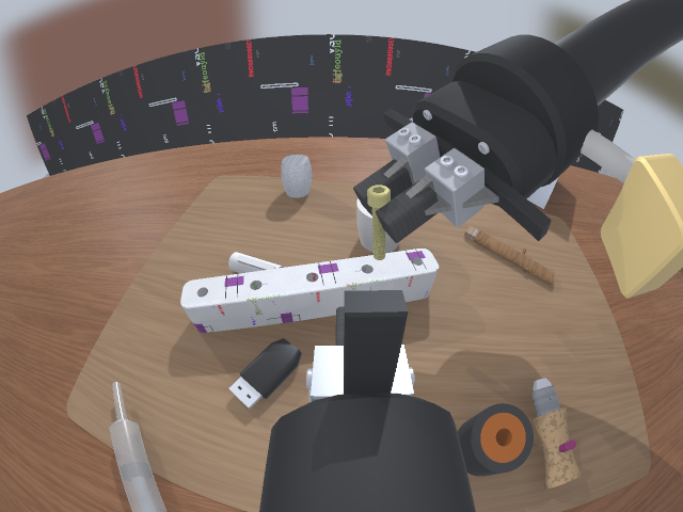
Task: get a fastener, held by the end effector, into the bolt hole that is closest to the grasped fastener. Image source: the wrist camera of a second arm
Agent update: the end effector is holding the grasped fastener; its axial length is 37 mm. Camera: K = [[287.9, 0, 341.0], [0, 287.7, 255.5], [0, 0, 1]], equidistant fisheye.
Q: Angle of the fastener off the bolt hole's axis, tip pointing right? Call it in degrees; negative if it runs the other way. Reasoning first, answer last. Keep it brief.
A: Tip at (379, 256)
30 mm back along its center line: (379, 203)
If it were straight, that would be at (387, 204)
The difference has a component of 8.5 px left
At about 2.44 px/mm, that's 8.5 / 2.44 = 3.5 mm
Its upper end leans asin(3.5 / 30) = 7° that way, so its tip points right
Answer: 7

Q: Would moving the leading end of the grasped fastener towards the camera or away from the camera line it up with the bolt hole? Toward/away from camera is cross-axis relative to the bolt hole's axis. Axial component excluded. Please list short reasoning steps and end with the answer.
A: Tip at (379, 256), bolt hole at (367, 269)
Gap along the axis ≈ 15.3 mm
Pushed straight in, it lands at (375, 277)
Its miss has a component of 6.9 px towards the camera
Scale that way ≈ 1.42 px/mm
Offset = 6.9 / 1.42 = 4.9 mm
Answer: away

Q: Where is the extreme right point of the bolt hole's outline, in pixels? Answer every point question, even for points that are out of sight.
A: (373, 269)

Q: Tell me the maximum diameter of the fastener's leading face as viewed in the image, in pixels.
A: 12 px

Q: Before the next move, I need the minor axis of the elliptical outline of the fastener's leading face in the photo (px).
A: 8 px

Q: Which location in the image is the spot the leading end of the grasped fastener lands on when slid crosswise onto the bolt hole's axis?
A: (370, 248)
